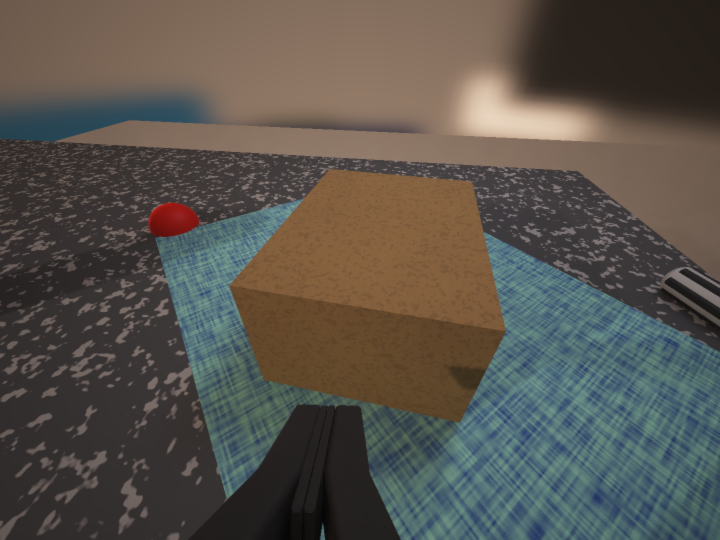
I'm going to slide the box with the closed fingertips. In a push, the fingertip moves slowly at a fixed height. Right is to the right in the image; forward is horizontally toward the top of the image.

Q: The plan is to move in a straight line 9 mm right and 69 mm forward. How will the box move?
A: It slides along with almost no turn.

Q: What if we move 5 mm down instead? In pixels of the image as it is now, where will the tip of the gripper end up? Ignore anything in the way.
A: (328, 432)

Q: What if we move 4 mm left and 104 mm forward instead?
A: (336, 245)
